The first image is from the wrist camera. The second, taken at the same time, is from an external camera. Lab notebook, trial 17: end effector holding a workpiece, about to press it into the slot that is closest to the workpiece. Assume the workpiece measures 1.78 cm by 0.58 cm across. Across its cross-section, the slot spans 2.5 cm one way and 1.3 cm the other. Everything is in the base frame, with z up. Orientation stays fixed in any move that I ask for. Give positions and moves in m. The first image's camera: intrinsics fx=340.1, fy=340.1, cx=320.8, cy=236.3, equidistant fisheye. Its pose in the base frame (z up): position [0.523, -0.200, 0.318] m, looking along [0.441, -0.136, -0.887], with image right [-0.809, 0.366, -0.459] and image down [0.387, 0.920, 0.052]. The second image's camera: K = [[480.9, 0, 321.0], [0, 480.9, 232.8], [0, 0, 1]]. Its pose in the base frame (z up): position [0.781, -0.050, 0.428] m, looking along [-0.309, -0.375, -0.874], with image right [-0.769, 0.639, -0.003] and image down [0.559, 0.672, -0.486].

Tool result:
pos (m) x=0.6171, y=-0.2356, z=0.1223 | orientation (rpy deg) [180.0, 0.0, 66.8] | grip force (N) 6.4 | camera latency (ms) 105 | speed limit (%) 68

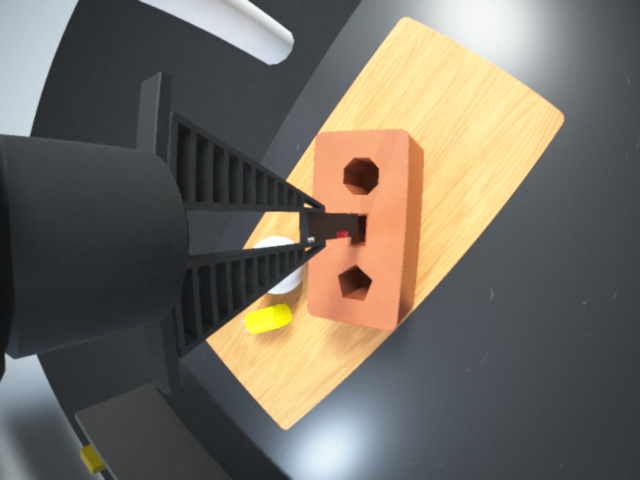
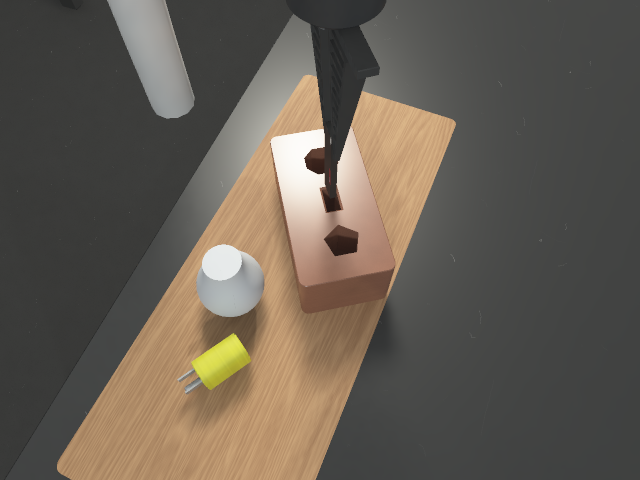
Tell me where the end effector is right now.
x=0.6171, y=-0.2356, z=0.1223
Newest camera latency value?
105 ms
